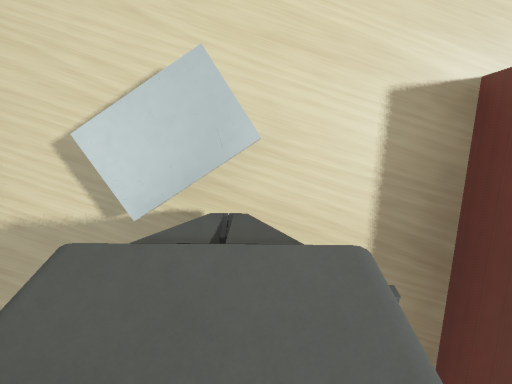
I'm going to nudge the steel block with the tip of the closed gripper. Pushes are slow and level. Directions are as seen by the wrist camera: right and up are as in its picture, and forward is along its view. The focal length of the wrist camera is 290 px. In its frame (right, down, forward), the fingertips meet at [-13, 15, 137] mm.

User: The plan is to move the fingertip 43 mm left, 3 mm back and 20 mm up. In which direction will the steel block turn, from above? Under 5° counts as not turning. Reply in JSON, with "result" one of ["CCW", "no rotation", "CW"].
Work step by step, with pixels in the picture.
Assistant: The push goes from [229, 224] to [136, 181].
In the picture, it goes mostly left.
The center of mass is at [174, 137]. Projected to the push's height, it's at [169, 136].
The push's line passes below the center of mass.
Pushing left, below the center of mass, turns it clockwise.
Answer: {"result": "CW"}
